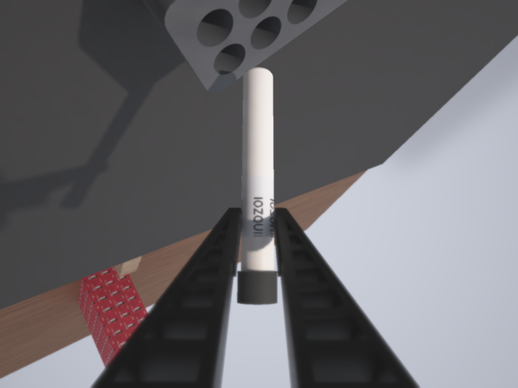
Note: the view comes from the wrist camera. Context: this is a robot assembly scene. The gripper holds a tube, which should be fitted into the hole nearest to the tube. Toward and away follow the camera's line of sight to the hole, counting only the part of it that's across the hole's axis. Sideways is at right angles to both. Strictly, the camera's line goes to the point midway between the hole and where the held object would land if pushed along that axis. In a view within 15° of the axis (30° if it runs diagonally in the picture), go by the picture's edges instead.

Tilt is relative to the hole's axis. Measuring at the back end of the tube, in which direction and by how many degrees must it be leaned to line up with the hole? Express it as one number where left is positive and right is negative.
-34°

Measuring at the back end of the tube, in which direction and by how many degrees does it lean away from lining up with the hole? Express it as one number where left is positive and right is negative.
+34°

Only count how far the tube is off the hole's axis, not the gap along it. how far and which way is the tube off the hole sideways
5.7 mm right

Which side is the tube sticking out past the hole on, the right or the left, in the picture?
right
